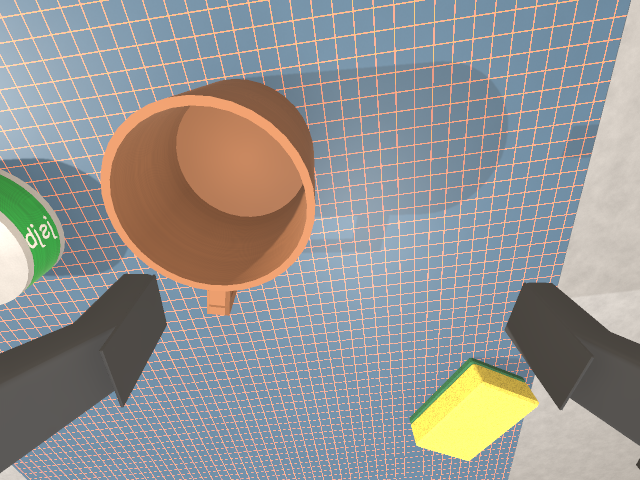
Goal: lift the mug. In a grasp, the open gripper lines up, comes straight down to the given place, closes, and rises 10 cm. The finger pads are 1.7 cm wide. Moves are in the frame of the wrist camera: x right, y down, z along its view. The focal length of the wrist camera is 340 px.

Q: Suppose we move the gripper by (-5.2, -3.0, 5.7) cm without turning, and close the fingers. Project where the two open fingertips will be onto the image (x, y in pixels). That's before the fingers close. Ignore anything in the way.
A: (104, 210) and (326, 216)

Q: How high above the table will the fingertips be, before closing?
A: 7.1 cm

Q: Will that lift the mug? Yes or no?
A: Yes

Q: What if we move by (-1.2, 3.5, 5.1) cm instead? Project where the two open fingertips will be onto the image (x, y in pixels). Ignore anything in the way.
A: (188, 362) and (417, 365)

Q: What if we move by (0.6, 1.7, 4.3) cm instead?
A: (227, 324) and (468, 328)

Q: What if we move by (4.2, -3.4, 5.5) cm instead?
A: (316, 199) and (535, 205)

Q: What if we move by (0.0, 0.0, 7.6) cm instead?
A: (233, 273) and (428, 277)

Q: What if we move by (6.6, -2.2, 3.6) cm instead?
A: (379, 225) and (628, 232)

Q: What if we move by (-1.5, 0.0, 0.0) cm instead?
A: (105, 300) and (459, 307)

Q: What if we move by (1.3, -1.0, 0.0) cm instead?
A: (208, 264) and (558, 272)
